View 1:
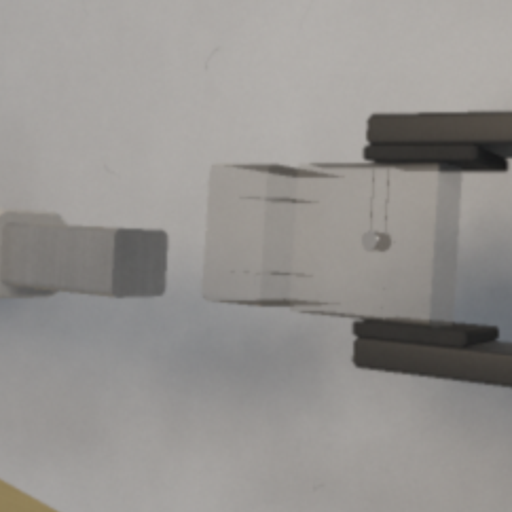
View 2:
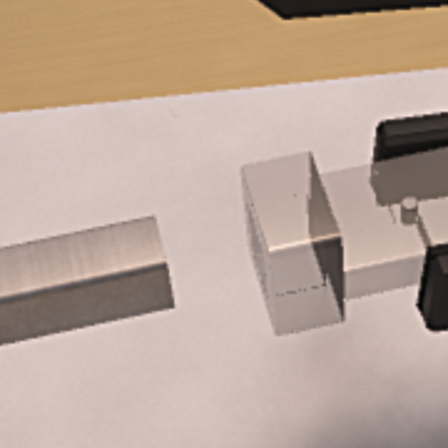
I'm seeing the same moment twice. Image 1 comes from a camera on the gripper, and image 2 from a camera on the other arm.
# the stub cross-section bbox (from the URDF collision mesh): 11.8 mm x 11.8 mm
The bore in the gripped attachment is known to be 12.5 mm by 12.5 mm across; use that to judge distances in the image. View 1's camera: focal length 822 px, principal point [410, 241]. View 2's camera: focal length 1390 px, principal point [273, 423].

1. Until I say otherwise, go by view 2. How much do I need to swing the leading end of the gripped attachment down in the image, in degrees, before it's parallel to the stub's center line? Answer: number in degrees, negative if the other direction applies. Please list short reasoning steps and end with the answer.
Leading end at [257, 252]
30 mm back along its center line: [424, 216]
If it were straight, that would be at [424, 216]
The difference has a component of 0.0 px up in the image
At about 5.76 px/mm, that's 0.0 / 5.76 = 0.0 mm
Its tail end leans asin(0.0 / 30) = 0° that way
=> 0

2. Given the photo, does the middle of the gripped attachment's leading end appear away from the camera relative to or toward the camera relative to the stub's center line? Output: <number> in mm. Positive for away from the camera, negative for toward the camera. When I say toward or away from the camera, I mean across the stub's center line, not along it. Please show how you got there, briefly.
View 2: leading end at [257, 252], stub at [165, 261]
View 1: leading end at [250, 235], stub at [140, 263]
Let g be the gap along the axis, d the offset away from view 2's camera, and s the offset downward in view 2
s ≈ 1.7 mm
In view 2 it looks 16.0 mm out along the axis: 1.0 g - 0.04 d = 16.0
In view 1 it looks -6.3 mm across the axis (down is positive): -0.7 d + 0.72 s = -6.3
Solving: g = 16.4 mm, d = 10.7 mm
=> 10.7
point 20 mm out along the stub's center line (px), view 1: [227, 270]
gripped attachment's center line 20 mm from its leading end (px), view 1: [345, 240]
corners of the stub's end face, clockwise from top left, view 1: [114, 227], [168, 230], [165, 296], [111, 298]
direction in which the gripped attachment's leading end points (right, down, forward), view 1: [-0.86, -0.04, 0.51]
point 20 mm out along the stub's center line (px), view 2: [283, 236]
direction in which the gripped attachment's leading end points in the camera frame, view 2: [-0.97, 0.22, -0.09]
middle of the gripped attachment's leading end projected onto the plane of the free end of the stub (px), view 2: [165, 272]
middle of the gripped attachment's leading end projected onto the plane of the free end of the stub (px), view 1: [182, 231]
